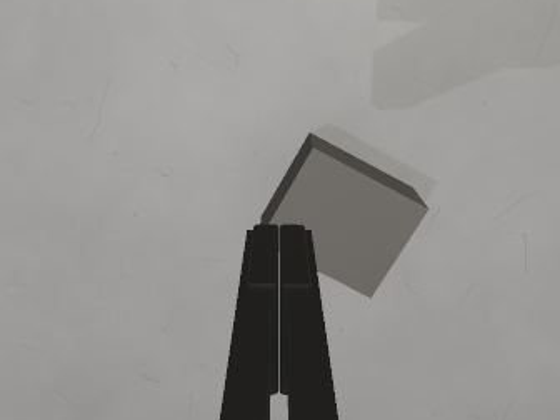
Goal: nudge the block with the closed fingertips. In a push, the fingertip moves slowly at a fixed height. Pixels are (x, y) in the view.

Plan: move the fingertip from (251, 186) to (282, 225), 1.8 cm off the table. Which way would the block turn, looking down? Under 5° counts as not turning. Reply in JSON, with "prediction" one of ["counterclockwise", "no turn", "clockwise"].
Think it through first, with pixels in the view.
In the view, it goes mostly down.
The center of mass is at (339, 213).
The push's line passes left of the center of mass.
Pushing down, left of the center of mass, turns it counterclockwise.
Answer: {"prediction": "counterclockwise"}
